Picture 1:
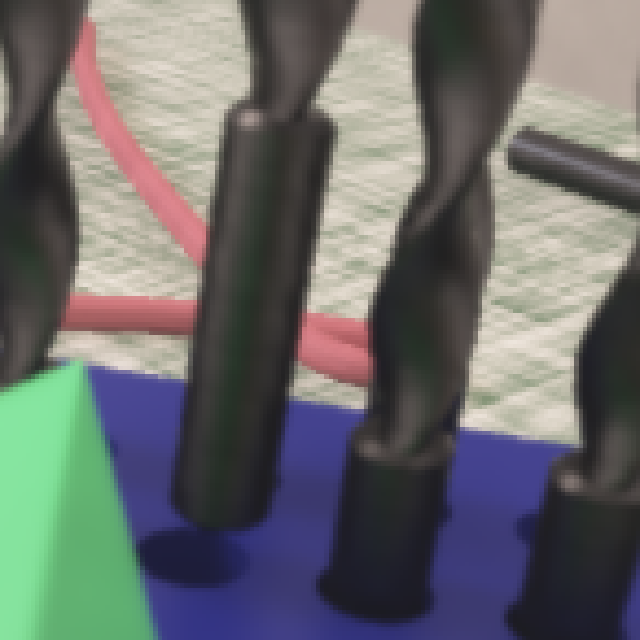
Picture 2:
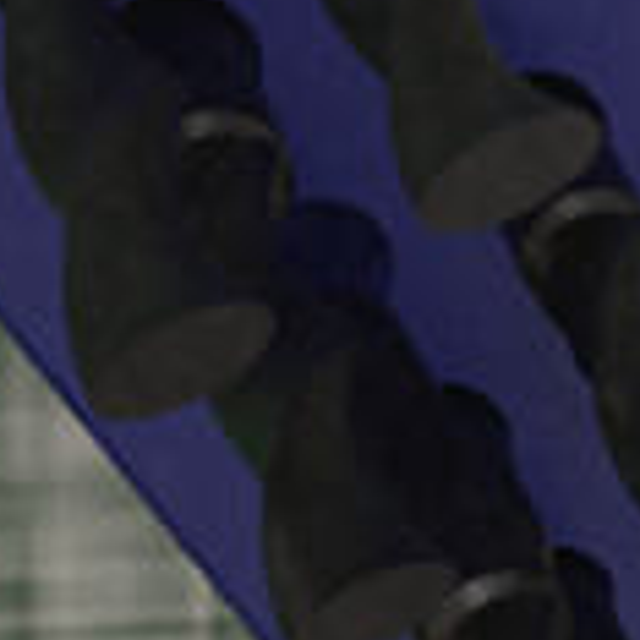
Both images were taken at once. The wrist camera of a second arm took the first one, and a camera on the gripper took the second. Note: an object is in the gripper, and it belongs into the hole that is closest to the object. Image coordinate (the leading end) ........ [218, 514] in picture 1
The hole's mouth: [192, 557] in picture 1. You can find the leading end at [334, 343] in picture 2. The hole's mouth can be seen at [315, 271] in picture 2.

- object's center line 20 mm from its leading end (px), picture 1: [256, 274]
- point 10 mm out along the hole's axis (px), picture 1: [203, 448]
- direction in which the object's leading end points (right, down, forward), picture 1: [-0.12, 0.87, 0.48]
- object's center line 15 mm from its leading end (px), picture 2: [408, 475]
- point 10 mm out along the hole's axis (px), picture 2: [349, 356]
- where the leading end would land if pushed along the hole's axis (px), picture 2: [318, 302]
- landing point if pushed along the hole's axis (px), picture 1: [212, 566]
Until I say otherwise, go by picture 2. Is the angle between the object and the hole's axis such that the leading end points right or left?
left
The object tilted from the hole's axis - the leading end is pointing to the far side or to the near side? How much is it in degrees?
0.8 deg to the near side
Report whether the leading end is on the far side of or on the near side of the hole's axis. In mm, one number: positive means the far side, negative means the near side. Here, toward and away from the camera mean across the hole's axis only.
2.0
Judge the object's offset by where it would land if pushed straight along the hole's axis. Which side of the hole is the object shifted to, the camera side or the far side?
The far side, 2.0 mm.
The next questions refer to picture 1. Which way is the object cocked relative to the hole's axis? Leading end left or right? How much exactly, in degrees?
2.4 deg left
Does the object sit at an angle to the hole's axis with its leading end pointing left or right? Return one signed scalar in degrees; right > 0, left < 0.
-2.4
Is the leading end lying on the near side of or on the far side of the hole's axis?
near side
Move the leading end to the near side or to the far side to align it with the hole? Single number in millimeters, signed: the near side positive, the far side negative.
-1.2
